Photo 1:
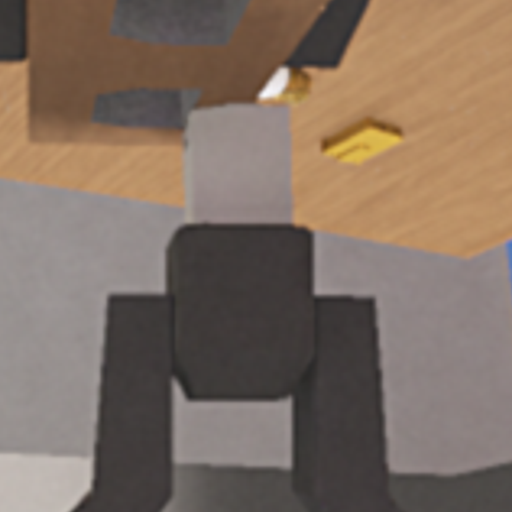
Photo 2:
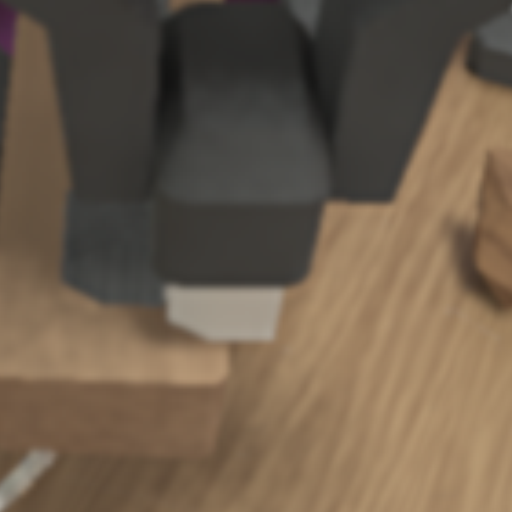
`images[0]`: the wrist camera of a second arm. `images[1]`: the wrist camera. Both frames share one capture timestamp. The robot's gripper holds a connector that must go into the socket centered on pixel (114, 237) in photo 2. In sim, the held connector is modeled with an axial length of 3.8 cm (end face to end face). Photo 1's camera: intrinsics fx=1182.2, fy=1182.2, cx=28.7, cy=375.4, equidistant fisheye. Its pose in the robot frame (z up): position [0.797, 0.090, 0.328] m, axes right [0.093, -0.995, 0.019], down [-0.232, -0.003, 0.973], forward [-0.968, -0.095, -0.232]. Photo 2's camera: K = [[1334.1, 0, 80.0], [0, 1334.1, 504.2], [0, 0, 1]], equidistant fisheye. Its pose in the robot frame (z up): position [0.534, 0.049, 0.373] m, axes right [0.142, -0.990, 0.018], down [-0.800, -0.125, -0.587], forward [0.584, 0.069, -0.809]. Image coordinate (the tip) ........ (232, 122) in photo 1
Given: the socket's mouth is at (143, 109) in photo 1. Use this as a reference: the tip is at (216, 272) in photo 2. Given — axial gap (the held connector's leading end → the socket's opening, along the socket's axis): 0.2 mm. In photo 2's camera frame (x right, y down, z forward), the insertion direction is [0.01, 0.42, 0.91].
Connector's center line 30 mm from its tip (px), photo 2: (235, 114)
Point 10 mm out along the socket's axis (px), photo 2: (115, 188)
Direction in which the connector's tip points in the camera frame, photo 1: [0.01, -1.00, 0.03]

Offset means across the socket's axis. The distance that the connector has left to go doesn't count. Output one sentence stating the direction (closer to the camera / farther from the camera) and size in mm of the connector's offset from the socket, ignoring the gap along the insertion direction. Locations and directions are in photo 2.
The connector is 4.4 mm closer to the camera.

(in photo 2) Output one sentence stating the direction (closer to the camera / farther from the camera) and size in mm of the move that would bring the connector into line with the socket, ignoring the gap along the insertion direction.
Move it 4.4 mm farther from the camera.
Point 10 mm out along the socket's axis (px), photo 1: (144, 183)
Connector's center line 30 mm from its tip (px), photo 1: (235, 340)
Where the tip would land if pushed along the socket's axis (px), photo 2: (216, 273)
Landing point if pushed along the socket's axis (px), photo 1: (232, 120)

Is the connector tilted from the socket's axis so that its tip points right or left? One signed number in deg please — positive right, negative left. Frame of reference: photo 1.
0
